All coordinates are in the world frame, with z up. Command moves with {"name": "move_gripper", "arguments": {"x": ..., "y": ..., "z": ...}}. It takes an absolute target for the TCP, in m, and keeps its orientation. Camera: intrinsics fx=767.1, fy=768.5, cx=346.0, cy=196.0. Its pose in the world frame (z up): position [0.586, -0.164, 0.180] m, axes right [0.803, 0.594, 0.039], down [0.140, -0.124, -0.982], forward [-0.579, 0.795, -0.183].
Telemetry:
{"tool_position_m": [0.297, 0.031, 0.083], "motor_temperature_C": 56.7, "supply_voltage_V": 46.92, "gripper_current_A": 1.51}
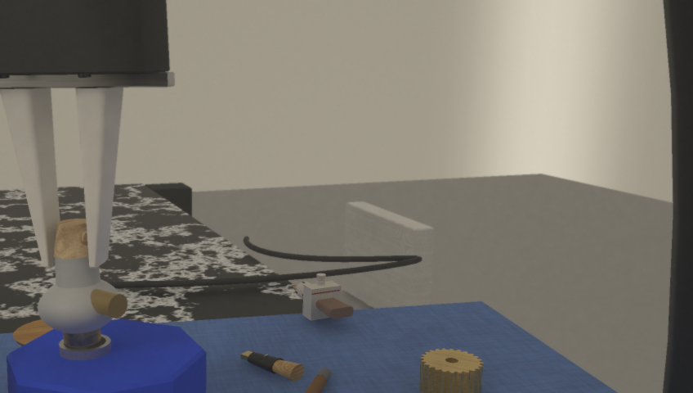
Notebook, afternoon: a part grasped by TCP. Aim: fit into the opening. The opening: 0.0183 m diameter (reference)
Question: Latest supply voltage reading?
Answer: 46.92 V
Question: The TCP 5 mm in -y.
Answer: {"name": "move_gripper", "arguments": {"x": 0.297, "y": 0.026, "z": 0.083}}
